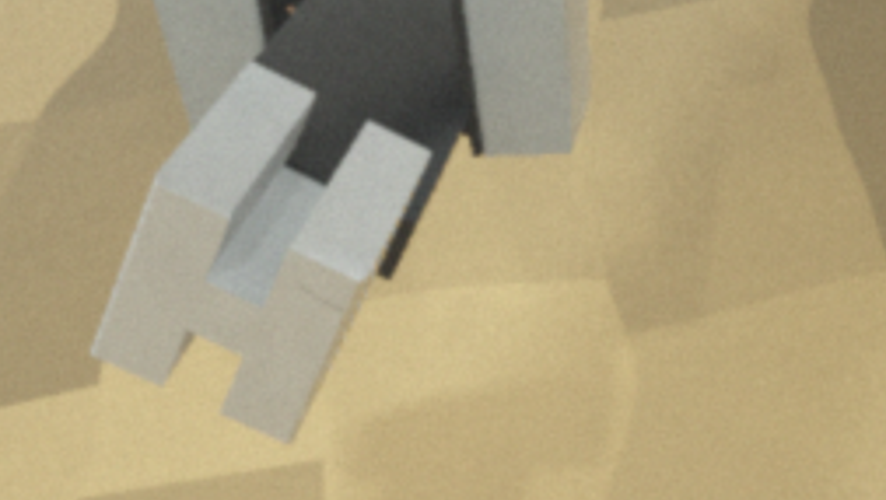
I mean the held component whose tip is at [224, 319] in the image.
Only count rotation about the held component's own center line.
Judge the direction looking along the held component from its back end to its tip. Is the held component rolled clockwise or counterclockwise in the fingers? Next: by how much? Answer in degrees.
31° counterclockwise
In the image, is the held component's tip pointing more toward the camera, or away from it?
Toward
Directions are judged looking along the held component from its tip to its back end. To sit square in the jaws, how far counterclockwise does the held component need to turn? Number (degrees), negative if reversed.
31
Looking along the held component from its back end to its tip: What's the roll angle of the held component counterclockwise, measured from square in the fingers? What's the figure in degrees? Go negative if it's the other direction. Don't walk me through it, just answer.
31
